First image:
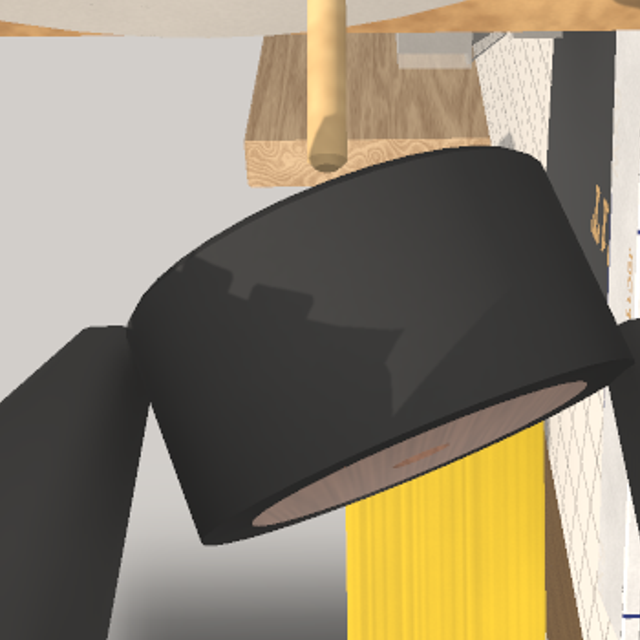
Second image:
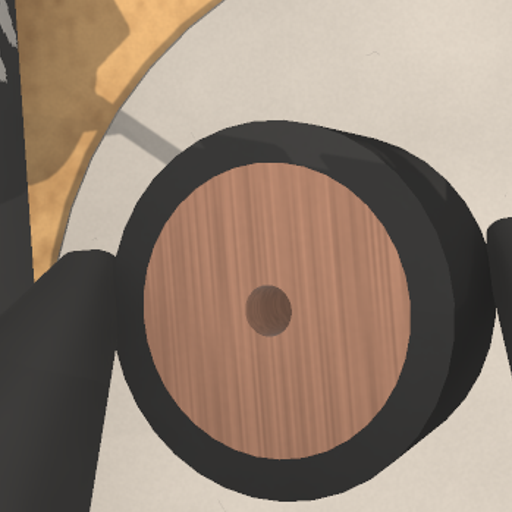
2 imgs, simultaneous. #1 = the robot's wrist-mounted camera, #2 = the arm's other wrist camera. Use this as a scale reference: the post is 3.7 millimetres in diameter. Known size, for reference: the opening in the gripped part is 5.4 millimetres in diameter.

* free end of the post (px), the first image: (327, 168)
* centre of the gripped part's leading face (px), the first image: (337, 256)
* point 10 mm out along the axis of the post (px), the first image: (327, 273)
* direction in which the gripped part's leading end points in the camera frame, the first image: [-0.38, -0.90, 0.22]
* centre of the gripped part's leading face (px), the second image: (337, 295)
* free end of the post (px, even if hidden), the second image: (345, 284)
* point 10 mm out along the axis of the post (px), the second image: (345, 287)
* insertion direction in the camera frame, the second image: [0.04, 0.03, 1.00]
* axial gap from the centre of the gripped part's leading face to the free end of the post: 8.7 mm
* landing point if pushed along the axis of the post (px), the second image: (338, 291)
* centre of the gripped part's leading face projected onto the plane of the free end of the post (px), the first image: (337, 164)

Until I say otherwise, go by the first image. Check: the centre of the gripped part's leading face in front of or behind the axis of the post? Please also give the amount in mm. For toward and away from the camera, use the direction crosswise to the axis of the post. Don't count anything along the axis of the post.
in front, 1.0 mm

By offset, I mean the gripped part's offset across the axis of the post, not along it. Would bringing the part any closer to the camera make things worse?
Yes

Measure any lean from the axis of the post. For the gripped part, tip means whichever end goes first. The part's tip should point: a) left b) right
b

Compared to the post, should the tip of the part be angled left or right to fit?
Right.

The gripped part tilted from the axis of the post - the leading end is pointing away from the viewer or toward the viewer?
away
